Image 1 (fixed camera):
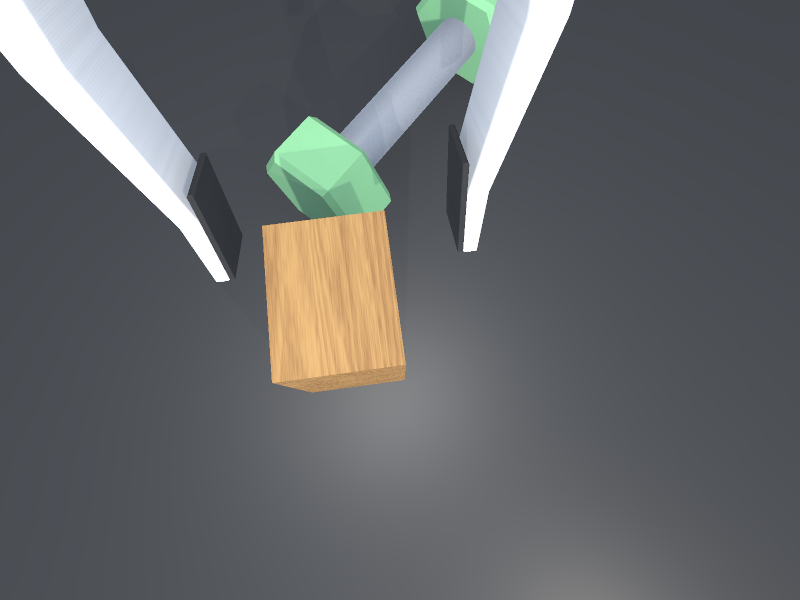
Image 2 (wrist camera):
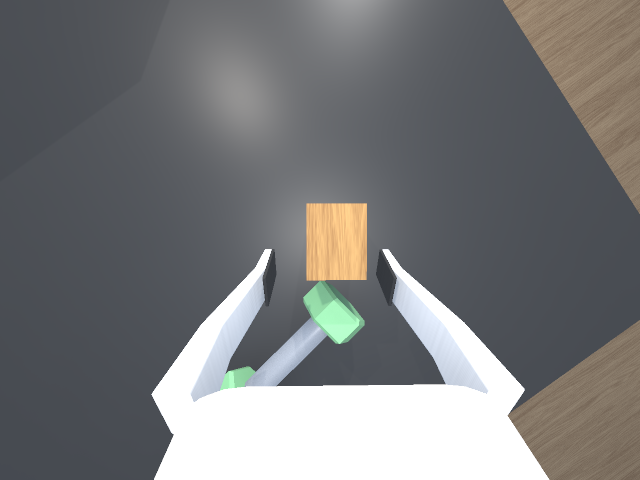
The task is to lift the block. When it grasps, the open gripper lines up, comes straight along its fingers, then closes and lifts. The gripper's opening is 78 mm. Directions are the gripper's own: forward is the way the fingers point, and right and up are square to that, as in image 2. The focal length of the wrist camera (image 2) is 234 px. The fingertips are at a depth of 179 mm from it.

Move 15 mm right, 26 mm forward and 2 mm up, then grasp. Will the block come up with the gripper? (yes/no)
yes

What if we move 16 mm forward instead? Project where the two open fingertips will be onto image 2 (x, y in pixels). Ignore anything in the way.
(278, 251) and (372, 251)

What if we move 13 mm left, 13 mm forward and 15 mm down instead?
(264, 268) and (356, 268)

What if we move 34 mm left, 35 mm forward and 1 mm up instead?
(242, 239) and (330, 239)

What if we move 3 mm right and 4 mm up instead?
(279, 257) and (381, 258)
